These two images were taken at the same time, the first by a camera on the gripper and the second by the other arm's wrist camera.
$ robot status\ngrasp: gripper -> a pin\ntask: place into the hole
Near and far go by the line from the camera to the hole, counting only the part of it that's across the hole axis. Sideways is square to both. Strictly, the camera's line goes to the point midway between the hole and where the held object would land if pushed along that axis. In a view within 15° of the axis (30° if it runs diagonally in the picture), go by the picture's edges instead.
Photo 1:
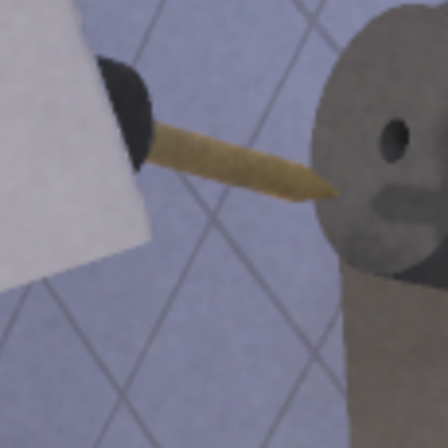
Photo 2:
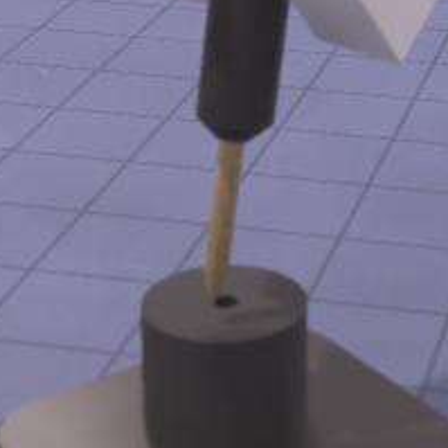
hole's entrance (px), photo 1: [394, 140]
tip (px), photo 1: [336, 194]
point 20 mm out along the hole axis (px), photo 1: [123, 67]
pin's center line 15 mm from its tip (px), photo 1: [157, 143]
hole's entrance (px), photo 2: [224, 301]
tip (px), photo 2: [212, 302]
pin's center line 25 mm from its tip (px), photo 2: [242, 54]
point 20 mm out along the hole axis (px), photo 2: [223, 112]
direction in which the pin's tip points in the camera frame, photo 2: [-0.15, 0.96, 0.25]
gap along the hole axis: 2.1 mm
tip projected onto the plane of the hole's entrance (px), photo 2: [212, 322]
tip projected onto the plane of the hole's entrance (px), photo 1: [362, 200]
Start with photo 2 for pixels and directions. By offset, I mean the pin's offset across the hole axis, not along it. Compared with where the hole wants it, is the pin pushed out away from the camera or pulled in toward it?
Pulled in
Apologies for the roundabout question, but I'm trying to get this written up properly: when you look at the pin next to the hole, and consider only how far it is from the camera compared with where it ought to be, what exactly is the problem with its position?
It's too close to the camera
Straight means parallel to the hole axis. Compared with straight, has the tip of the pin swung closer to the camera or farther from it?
closer
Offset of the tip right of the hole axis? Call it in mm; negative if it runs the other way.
-1.2
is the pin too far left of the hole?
yes
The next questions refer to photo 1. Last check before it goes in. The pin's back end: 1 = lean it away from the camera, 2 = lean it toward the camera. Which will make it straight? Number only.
1
